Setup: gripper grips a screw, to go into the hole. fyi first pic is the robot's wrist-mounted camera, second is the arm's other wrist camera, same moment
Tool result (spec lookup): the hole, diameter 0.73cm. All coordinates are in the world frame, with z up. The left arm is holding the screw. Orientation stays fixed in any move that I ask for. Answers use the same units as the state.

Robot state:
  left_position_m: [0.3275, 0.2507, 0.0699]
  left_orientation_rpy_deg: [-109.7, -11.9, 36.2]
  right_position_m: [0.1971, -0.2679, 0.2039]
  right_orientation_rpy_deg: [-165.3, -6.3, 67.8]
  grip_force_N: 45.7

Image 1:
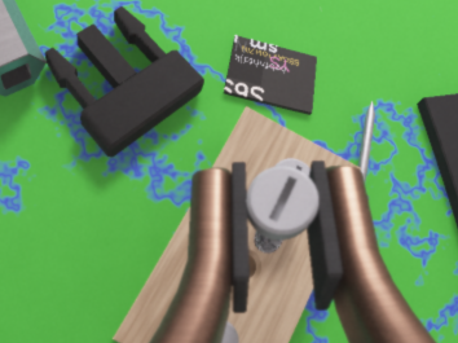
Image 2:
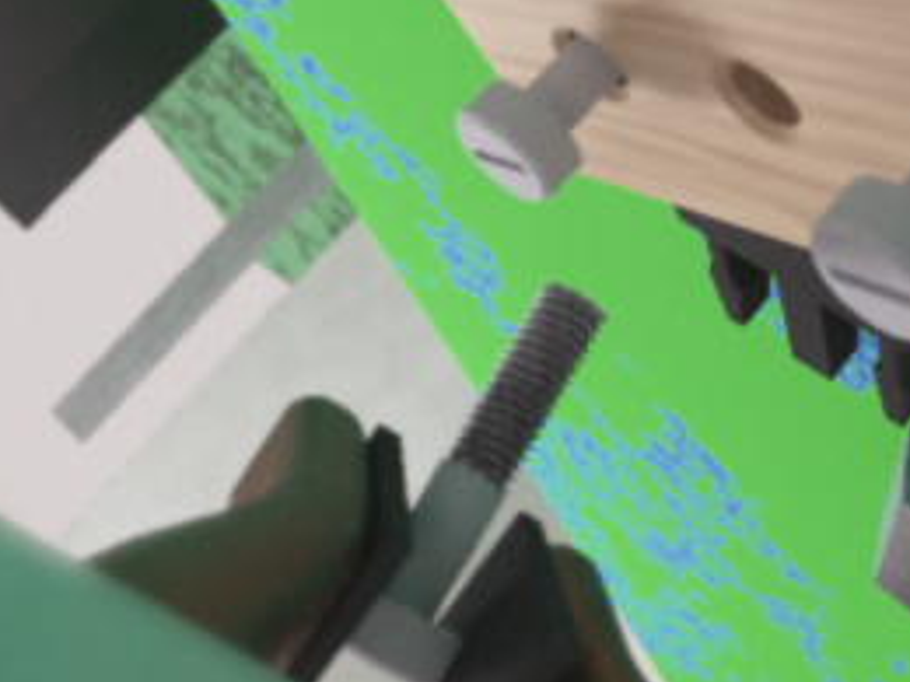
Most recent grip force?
45.7 N

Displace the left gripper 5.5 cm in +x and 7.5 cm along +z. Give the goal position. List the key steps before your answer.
Now at [0.3275, 0.2507, 0.0699]
Move by [0.0550, 0.0000, 0.0750]
x: 0.3275 + 0.0550 = 0.3825
y: 0.2507 + 0.0000 = 0.2507
z: 0.0699 + 0.0750 = 0.1449
Answer: [0.3825, 0.2507, 0.1449]
